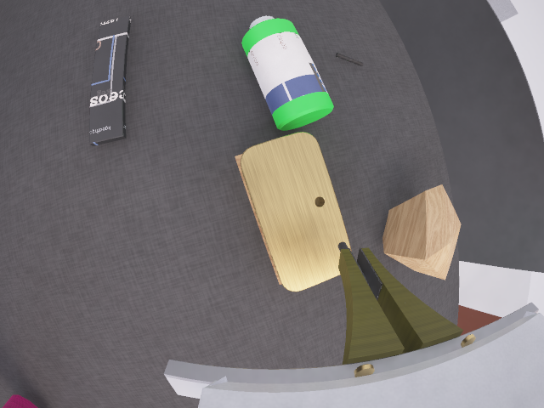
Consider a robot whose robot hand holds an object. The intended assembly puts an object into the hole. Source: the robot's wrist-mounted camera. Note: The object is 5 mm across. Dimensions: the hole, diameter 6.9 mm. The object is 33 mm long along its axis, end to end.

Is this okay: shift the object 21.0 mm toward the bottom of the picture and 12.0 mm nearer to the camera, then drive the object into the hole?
No. That move goes the wrong way. Swing the object's back end 18.6° toward the top of the picture, pivoting on its leading end. Move the object 21.0 mm toward the top of the picture and 12.0 mm nearer to the camera. Then push it straight in.
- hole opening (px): [320, 201]
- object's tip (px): [341, 245]
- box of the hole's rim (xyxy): [315, 196, 324, 206]
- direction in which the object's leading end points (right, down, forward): [0.00, -0.31, 0.95]
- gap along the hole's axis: 28.7 mm
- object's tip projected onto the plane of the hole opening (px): [325, 236]
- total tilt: 18.6°
